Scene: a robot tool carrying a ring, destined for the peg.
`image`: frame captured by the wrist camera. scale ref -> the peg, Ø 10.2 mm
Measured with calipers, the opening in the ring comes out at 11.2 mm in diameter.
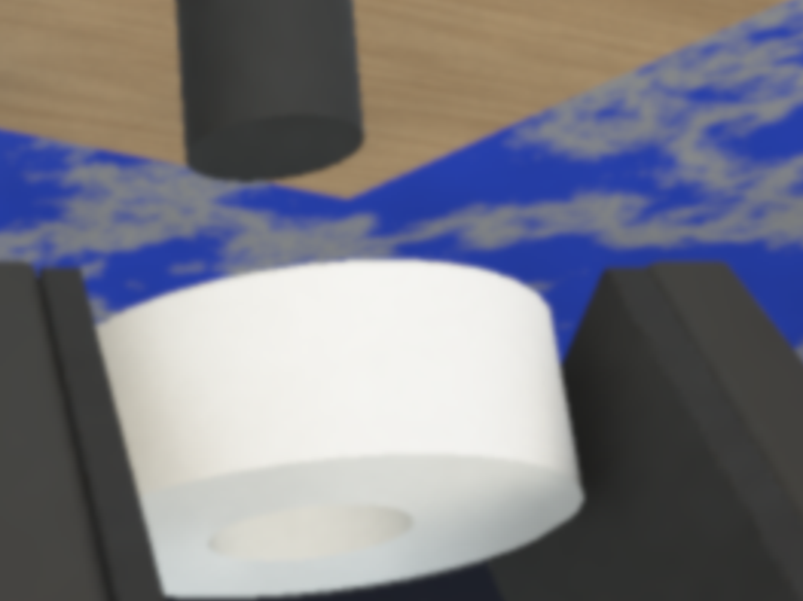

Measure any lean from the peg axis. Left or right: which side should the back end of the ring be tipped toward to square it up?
Left
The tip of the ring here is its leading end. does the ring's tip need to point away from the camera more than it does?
no
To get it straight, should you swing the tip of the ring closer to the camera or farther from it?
closer
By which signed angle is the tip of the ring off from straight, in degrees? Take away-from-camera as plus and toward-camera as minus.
+5°
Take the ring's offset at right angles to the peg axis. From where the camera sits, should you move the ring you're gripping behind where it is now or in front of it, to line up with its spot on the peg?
In front
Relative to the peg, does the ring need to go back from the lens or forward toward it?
Forward toward the lens, 1.5 mm.
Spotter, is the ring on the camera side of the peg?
No
